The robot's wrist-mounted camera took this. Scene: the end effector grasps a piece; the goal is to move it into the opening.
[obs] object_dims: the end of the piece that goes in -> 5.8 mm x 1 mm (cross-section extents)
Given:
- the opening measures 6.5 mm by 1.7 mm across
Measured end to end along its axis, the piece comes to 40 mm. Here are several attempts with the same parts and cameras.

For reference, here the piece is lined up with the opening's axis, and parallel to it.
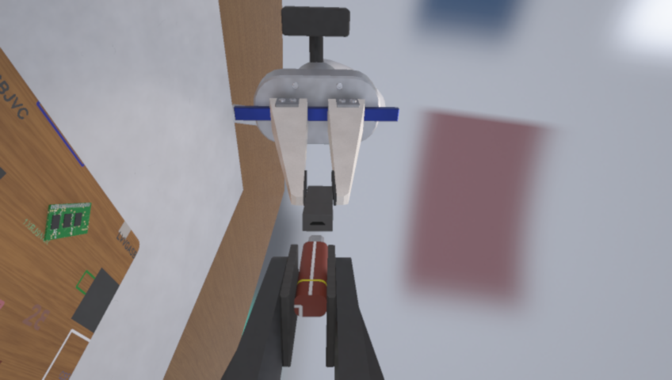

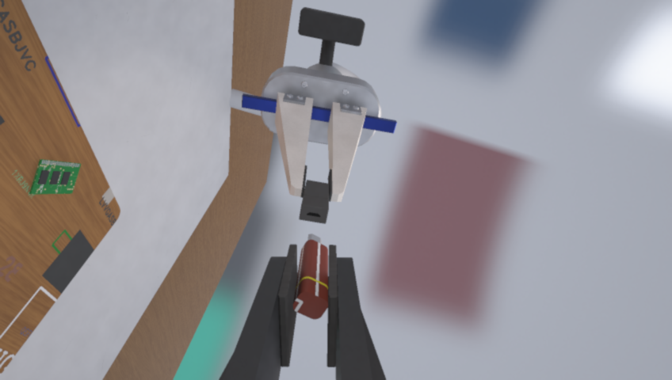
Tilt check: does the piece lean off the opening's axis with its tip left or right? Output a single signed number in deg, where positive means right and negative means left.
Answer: 0

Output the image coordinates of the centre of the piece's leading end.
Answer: [315, 236]

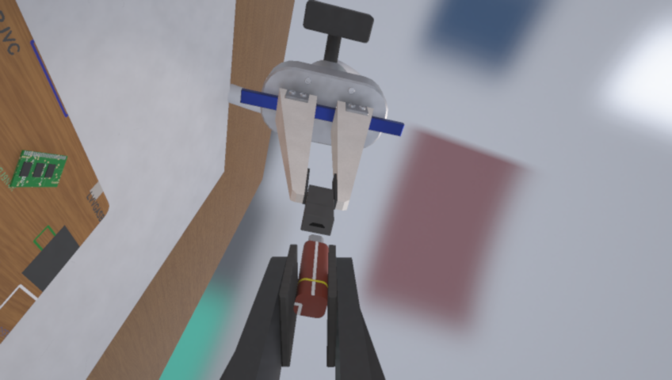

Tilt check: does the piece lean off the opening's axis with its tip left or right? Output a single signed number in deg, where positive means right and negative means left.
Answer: 0

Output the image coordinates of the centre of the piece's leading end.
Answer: [316, 236]

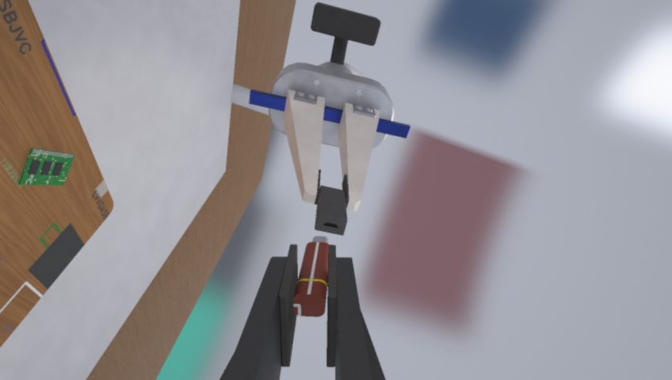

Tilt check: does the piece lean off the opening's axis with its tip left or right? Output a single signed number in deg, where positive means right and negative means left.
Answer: 3

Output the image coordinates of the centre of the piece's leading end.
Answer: [320, 237]

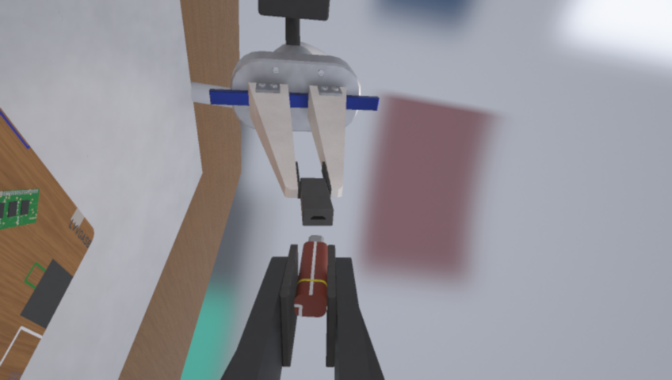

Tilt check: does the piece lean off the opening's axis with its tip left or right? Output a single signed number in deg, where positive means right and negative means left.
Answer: 6

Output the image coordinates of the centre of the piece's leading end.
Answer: [316, 236]

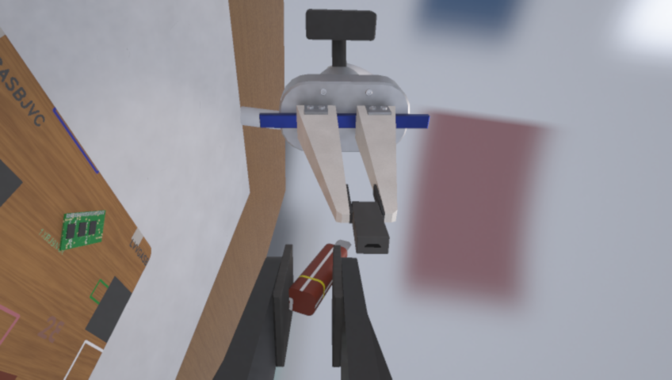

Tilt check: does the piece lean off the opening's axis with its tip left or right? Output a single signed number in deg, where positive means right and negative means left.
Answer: 19

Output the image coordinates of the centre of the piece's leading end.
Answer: [344, 241]

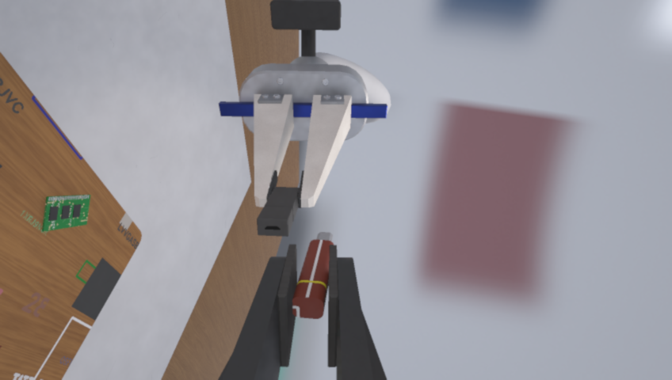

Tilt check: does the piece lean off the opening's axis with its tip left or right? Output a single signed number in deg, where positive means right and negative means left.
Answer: 3

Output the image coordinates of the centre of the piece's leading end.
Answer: [325, 233]

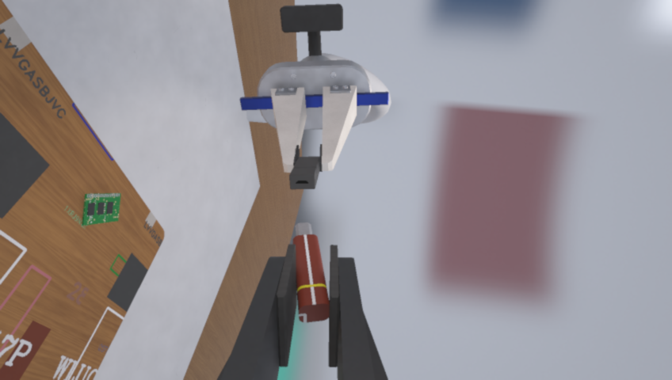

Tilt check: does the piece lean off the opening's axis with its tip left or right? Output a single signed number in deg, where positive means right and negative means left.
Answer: -14

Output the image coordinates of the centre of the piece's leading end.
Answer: [303, 223]
